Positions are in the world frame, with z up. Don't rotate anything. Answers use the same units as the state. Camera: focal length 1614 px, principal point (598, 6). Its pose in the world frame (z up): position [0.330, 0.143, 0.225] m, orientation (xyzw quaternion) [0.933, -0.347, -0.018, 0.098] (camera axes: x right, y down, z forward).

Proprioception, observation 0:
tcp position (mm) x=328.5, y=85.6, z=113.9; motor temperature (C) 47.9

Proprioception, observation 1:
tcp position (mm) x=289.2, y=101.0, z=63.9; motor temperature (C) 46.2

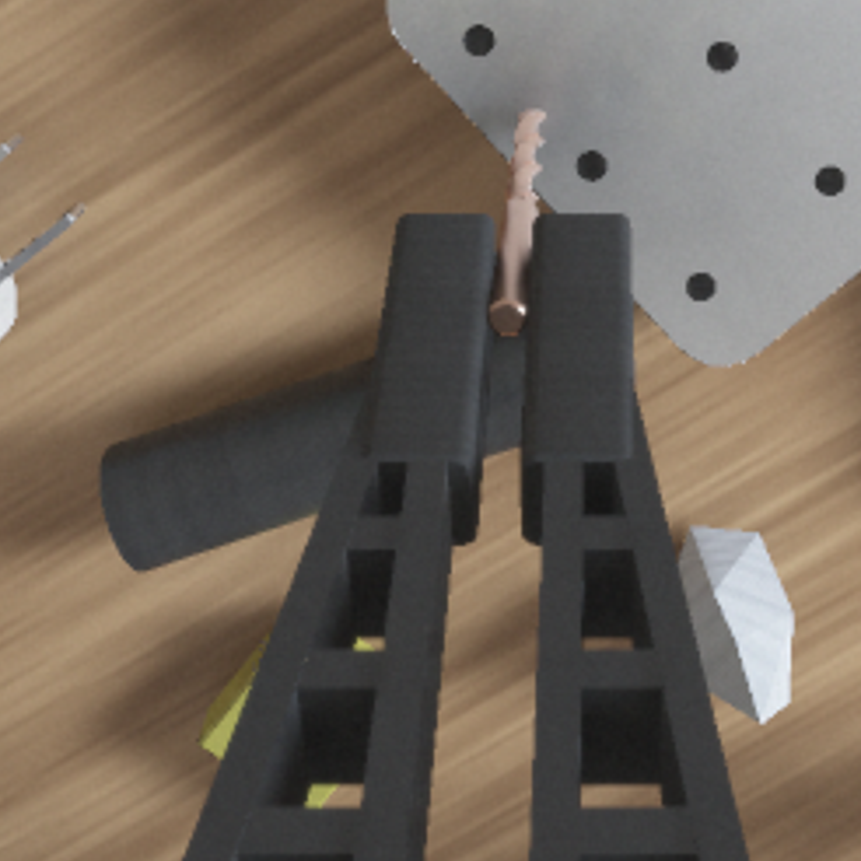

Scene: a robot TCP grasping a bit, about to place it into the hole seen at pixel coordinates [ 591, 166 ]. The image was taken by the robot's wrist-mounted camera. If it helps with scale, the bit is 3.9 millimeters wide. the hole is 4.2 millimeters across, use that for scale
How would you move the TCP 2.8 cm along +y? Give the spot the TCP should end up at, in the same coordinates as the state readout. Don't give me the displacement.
x=289.2, y=129.0, z=63.9
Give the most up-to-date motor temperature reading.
46.2 C
